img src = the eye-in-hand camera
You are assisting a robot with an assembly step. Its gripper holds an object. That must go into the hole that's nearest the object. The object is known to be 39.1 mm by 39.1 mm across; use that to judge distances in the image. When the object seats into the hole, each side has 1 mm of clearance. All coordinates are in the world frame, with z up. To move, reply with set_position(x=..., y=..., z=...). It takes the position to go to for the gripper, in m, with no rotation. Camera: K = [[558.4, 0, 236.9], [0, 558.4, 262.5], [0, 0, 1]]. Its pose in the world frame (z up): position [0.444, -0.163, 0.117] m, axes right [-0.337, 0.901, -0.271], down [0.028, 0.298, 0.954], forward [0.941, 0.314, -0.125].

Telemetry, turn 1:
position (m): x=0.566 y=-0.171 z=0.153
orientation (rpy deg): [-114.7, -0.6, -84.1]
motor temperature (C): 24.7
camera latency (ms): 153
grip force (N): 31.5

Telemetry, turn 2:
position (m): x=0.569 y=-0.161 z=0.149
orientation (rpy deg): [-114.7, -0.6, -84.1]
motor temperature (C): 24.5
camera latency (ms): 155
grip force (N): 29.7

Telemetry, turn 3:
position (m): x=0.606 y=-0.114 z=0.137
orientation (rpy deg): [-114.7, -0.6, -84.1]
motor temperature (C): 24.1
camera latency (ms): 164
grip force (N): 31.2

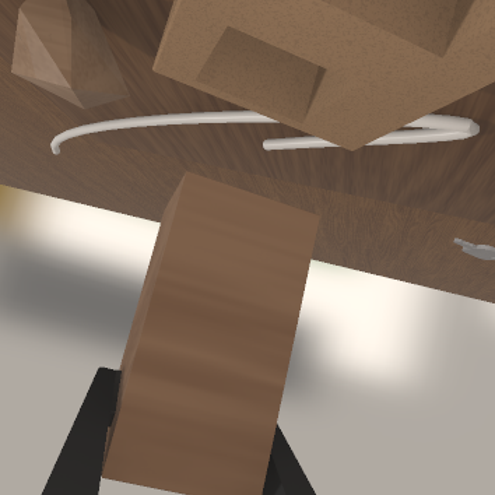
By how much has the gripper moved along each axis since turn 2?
x=0.037 y=0.047 z=-0.012
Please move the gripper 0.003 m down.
set_position(x=0.606, y=-0.114, z=0.134)
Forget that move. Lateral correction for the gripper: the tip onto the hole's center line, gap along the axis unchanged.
set_position(x=0.605, y=-0.115, z=0.137)
